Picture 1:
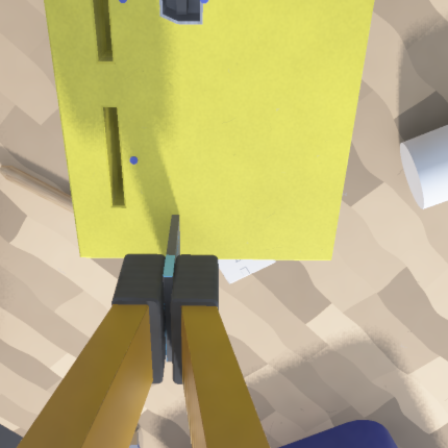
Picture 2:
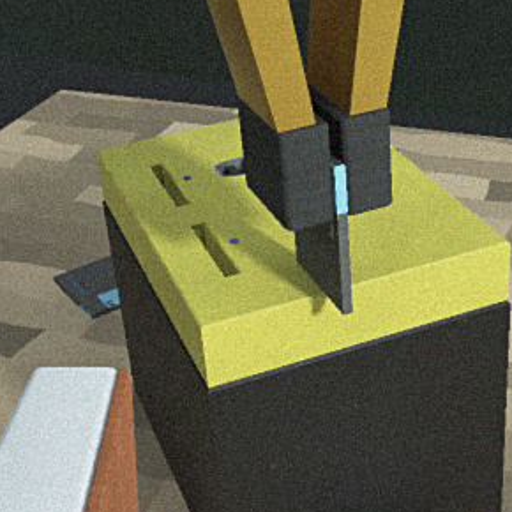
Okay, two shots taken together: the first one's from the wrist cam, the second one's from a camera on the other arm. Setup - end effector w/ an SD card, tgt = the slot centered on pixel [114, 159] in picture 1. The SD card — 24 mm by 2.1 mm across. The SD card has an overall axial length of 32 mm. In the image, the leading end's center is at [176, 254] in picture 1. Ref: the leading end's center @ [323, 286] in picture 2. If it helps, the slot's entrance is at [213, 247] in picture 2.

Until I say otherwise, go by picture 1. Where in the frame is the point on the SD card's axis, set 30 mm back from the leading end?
[169, 316]

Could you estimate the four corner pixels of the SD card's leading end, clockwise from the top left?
[171, 214], [179, 214], [181, 291], [173, 291]

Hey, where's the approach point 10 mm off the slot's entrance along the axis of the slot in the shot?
[108, 175]

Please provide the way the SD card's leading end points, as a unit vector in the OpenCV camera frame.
[0.02, -0.56, 0.83]

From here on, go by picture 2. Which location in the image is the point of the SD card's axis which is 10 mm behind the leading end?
[320, 243]

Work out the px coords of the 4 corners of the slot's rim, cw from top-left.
[189, 224], [203, 221], [239, 272], [225, 276]

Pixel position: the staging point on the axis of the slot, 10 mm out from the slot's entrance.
[209, 207]

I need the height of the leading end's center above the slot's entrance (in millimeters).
0 mm

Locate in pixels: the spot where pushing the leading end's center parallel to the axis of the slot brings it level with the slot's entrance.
[323, 288]

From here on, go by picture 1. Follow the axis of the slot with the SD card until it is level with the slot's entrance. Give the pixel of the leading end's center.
[176, 253]

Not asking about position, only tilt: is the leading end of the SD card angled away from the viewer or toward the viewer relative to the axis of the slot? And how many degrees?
Away, 2°

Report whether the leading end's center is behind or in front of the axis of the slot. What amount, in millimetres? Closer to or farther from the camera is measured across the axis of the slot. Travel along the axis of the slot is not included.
Behind, 22 mm

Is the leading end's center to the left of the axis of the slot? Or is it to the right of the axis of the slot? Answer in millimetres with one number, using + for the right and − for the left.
21

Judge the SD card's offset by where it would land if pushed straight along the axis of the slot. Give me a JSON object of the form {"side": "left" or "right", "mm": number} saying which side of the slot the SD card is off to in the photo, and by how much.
{"side": "right", "mm": 21}

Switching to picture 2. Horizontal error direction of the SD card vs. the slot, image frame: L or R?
R
